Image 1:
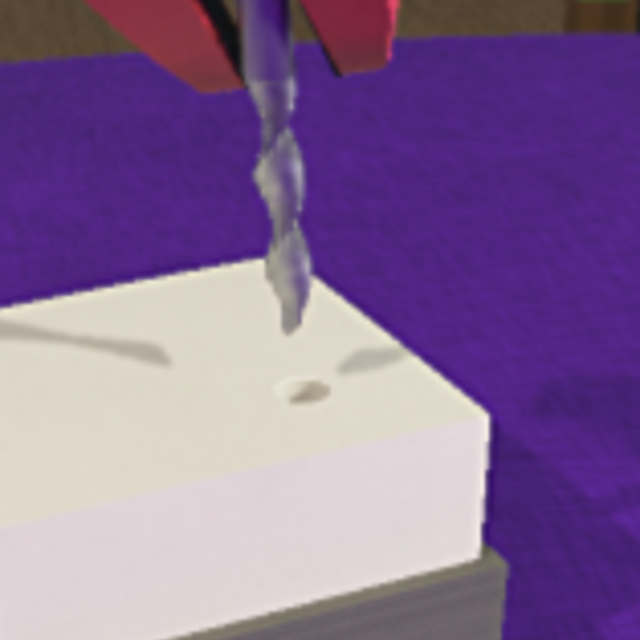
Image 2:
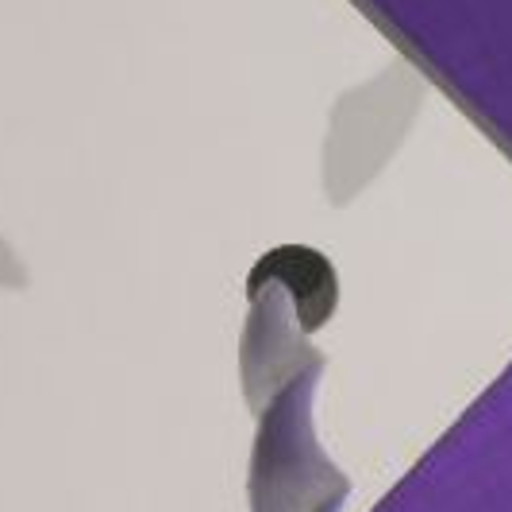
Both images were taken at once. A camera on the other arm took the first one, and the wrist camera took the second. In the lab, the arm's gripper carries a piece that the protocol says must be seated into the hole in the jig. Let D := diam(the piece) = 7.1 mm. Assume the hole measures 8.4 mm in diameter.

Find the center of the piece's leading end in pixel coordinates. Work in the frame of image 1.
[292, 319]

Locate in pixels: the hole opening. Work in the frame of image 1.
[301, 390]

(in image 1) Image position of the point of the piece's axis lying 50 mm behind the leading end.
[267, 48]

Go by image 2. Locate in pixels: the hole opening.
[291, 290]

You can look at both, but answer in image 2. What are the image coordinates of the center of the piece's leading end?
[277, 315]

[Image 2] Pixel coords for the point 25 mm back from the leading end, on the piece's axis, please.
[298, 478]

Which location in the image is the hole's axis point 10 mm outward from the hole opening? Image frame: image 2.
[294, 306]

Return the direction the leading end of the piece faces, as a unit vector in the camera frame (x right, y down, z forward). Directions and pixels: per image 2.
[-0.25, -0.39, 0.88]

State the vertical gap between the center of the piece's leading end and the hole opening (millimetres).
12.1 mm

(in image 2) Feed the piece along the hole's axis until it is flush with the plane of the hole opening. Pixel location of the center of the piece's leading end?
[275, 294]

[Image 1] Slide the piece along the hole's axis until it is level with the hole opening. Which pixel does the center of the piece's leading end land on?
[292, 389]

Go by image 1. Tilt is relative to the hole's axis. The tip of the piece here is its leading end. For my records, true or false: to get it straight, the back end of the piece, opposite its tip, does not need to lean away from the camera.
False

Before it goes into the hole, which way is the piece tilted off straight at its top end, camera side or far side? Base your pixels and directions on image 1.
Camera side

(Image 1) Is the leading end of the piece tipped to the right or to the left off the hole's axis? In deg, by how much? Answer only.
Right, 3.5°

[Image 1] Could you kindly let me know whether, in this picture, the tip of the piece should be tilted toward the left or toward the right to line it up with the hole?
The tip should be tilted toward the left.

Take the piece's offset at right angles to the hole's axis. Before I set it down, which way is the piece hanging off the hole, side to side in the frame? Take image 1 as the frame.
Left

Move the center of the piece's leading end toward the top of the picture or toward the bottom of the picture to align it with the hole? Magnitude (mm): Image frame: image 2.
Up, 0.4 mm

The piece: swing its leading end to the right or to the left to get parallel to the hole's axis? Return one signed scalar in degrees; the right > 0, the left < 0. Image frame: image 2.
2.2
